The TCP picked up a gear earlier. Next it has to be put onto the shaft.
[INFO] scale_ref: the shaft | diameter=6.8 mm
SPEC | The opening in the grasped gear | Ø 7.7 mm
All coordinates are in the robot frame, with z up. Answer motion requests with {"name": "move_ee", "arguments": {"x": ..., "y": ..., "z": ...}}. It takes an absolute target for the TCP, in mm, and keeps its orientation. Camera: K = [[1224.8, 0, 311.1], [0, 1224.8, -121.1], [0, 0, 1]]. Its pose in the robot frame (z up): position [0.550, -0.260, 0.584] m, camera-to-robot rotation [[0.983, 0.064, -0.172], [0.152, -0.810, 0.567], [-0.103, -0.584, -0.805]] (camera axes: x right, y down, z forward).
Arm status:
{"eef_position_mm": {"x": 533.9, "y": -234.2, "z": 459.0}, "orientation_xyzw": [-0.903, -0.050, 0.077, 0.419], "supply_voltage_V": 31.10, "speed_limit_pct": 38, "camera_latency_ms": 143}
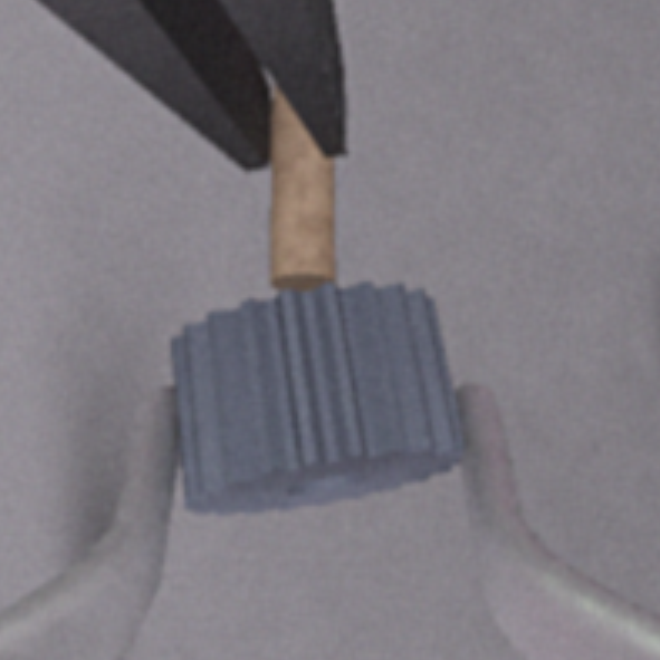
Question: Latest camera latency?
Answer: 143 ms

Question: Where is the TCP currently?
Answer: {"x": 533.9, "y": -234.2, "z": 459.0}

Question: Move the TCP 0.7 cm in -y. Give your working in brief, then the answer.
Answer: Now at {"x": 533.9, "y": -234.2, "z": 459.0}
Move by {"x": 0.0, "y": -7.0, "z": 0.0}
x: 533.9 + 0.0 = 533.9
y: -234.2 - 7.0 = -241.2
z: 459.0 + 0.0 = 459.0
=> {"name": "move_ee", "arguments": {"x": 533.9, "y": -241.2, "z": 459.0}}
